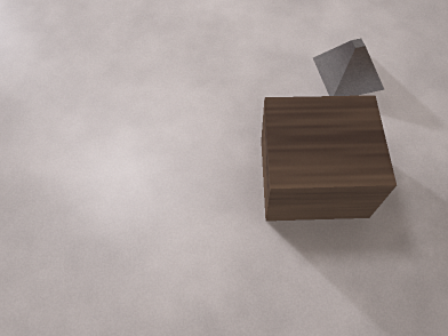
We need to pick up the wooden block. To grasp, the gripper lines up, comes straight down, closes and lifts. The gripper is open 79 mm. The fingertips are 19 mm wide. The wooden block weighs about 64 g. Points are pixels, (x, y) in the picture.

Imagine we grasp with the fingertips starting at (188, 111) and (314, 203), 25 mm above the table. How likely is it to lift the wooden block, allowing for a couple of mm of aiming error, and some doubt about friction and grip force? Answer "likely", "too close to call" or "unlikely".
unlikely
